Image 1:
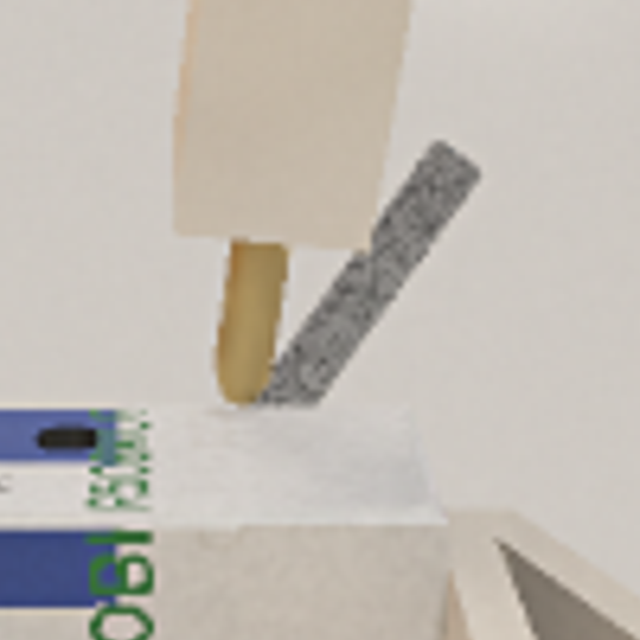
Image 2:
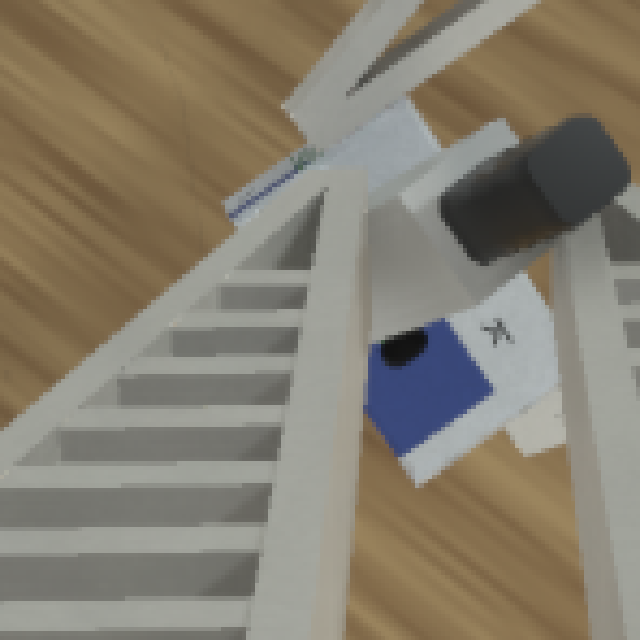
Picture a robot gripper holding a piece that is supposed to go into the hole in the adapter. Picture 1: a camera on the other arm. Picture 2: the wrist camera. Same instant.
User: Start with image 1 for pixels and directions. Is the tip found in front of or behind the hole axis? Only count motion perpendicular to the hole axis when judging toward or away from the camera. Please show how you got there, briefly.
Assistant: Image 1: tip at (239, 389), hole at (67, 438)
Image 2: tip at (323, 287), hole at (403, 346)
Let g be the gap along the axis, d the offset away from image 1's camera, and s the offset to the right in image 1
s ≈ 9.6 mm
In image 1 it looks 2.6 mm out along the axis: 0.96 g + 0.28 d - 0.01 s = 2.6
In image 2 it looks -2.6 mm across the axis (right is positive): -1.0 d + 0.06 s = -2.6
Solving: g = 1.9 mm, d = 3.2 mm
=> Behind

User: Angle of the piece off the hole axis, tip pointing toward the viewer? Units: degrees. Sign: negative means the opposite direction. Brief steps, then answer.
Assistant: If it were straight, the piece would be seen about 75° from end-on
It's seen about 57° from end-on
Its tail end leans 75 - 57 = 18° toward the viewer, so its tip points away from the viewer
=> -18

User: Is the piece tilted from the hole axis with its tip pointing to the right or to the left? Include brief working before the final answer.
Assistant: Tip at (239, 389)
20 mm back along its center line: (286, 72)
If it were straight, that would be at (239, 31)
The difference has a component of 42.9 px to the right
At about 18.82 px/mm, that's 42.9 / 18.82 = 2.3 mm
Its tail end leans asin(2.3 / 20) = 7° that way, so its tip points to the left
=> Left
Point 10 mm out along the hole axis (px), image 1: (64, 261)
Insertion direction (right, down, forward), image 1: [0.01, 0.94, 0.34]
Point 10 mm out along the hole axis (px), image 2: (418, 364)
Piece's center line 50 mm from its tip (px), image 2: (516, 198)
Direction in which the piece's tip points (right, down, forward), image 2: [-0.34, 0.11, 0.93]
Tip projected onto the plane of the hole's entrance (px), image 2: (322, 284)
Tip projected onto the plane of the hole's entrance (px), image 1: (239, 421)

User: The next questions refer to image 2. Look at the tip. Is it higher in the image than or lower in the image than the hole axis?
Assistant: Higher

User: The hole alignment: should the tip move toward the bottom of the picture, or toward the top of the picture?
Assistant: Down

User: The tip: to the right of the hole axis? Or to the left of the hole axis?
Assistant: Left
